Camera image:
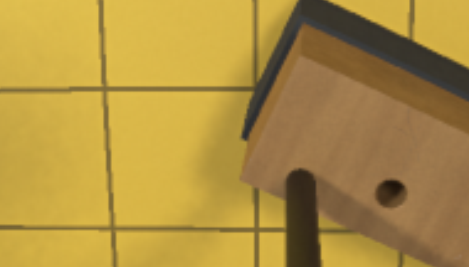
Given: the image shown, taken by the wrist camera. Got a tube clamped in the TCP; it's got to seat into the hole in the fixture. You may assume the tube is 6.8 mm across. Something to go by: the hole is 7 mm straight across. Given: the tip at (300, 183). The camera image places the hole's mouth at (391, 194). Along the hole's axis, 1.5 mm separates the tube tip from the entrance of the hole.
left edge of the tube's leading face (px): (285, 183)
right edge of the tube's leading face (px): (315, 182)
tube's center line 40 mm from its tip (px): (303, 251)
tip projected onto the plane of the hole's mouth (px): (300, 180)
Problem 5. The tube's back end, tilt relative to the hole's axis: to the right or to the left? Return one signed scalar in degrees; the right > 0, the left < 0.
2
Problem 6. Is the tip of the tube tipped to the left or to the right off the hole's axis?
left
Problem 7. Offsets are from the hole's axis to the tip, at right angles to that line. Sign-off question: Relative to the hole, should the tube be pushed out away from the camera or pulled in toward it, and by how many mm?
Out away from the camera, 4 mm
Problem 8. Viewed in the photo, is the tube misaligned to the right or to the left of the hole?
Left
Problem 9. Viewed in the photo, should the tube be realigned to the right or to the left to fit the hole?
Right
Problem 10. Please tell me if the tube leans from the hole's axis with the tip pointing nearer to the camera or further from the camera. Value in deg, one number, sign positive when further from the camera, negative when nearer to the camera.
1
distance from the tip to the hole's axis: 21 mm
